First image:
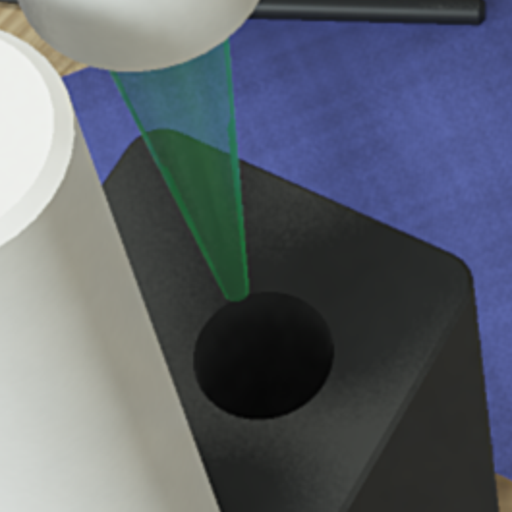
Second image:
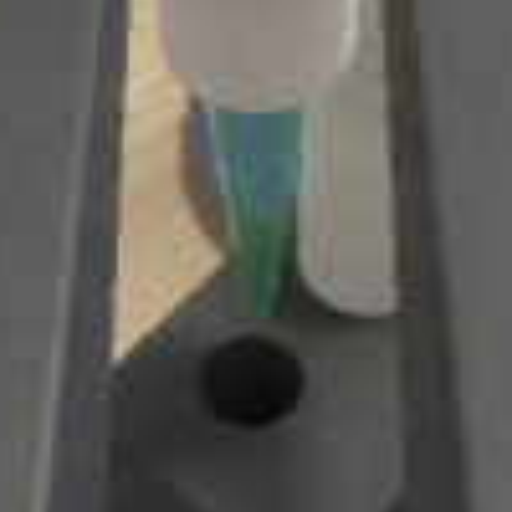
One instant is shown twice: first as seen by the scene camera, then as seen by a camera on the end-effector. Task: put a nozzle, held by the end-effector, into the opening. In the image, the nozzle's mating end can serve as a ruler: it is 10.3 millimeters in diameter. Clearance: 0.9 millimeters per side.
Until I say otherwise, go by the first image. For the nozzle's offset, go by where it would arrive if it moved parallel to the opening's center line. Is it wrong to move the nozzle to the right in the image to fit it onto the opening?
No
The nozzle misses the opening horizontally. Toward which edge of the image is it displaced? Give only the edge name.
left
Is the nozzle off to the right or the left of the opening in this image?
The left
